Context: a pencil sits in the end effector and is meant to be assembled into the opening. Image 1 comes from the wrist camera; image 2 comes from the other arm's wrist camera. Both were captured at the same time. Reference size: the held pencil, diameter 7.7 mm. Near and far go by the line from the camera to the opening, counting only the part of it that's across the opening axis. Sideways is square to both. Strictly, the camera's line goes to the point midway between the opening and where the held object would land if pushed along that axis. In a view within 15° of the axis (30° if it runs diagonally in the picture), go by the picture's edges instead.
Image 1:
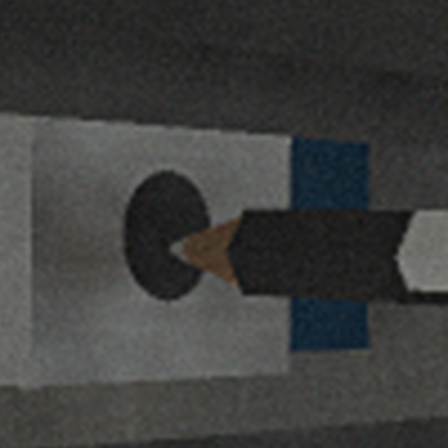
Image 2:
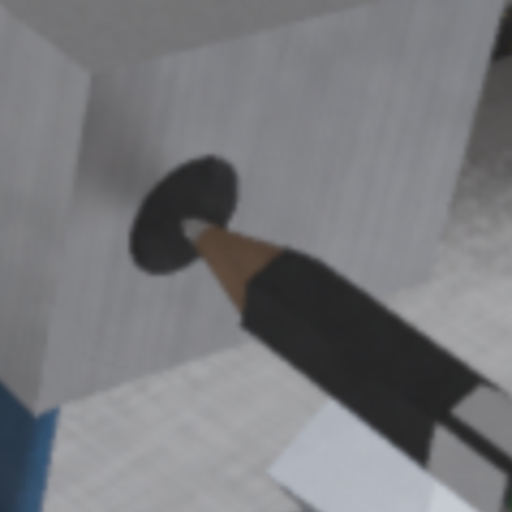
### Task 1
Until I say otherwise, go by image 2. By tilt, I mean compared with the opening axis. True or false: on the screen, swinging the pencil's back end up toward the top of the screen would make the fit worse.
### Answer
True
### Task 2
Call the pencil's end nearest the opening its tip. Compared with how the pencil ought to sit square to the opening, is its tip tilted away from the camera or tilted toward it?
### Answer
Away from the camera
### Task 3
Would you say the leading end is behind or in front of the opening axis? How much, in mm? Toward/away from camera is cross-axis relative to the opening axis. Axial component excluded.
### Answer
1.1 mm in front
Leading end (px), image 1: [173, 248]
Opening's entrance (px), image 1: [168, 235]
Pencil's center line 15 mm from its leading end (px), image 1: [300, 253]
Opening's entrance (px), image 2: [184, 216]
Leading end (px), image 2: [185, 222]
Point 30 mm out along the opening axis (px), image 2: [484, 457]
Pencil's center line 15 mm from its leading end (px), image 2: [322, 324]
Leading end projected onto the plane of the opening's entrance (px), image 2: [175, 213]
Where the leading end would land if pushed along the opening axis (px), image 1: [163, 248]
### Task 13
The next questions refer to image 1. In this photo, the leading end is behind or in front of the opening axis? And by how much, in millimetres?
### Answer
0.5 mm in front
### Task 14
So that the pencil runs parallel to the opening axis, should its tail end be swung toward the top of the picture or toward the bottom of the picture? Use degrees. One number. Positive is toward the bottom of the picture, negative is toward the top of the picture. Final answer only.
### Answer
-2
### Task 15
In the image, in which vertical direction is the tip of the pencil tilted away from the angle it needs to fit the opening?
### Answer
Up
